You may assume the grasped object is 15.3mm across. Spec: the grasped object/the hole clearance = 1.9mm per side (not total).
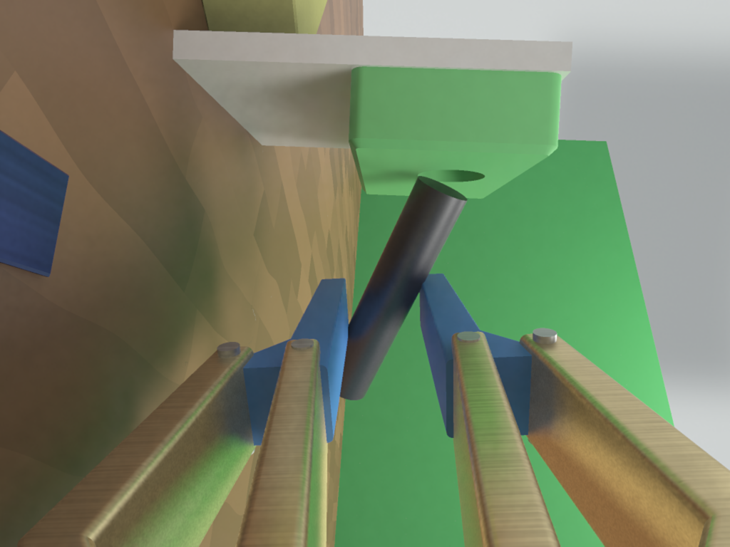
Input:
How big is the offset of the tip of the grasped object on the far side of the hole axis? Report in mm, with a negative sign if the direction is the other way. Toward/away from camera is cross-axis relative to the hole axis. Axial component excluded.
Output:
-3.6
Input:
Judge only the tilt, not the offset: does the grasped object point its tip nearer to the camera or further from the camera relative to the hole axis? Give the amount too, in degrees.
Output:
19 deg nearer
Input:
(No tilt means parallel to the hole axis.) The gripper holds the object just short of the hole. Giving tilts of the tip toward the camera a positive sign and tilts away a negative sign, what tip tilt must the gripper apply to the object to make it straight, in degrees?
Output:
-19°
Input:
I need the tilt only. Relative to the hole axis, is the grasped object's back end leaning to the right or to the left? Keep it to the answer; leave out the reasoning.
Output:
left
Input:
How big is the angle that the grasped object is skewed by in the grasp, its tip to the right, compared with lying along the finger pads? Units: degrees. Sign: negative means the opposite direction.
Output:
26
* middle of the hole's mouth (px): [450, 176]
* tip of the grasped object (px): [442, 188]
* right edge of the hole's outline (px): [484, 176]
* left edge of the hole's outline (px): [417, 175]
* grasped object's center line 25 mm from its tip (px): [405, 263]
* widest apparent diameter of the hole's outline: 67 px
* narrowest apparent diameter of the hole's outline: 12 px
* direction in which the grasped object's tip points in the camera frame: [0.39, -0.84, -0.38]
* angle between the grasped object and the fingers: 97 deg
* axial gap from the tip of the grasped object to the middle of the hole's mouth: 4.0 mm
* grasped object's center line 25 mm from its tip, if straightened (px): [438, 276]
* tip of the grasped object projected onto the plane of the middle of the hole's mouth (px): [443, 173]
